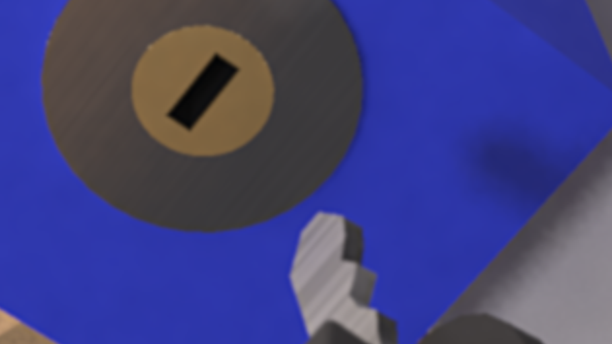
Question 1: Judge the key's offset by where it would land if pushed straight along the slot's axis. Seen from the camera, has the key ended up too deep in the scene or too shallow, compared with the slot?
Too shallow
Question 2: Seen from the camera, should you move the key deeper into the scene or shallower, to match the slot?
Deeper
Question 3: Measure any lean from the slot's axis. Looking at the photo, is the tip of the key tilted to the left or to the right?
To the left.
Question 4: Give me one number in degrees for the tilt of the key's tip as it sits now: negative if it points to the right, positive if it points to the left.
+10°
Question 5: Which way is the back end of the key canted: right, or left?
It's canted right.
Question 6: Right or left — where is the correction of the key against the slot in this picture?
Left
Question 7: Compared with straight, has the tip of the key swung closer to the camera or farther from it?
closer
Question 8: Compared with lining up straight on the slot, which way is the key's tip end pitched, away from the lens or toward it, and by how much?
Toward the lens, 8°
